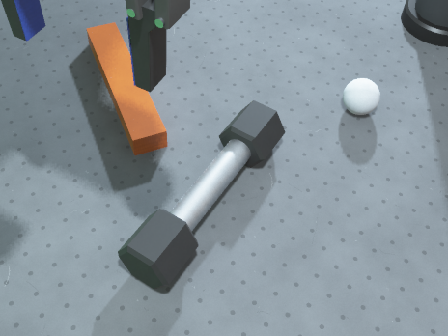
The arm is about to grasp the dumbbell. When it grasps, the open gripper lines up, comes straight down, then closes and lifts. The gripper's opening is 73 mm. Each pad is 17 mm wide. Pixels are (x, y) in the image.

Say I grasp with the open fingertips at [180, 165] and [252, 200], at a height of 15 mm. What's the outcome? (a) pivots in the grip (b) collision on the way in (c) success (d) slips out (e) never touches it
c
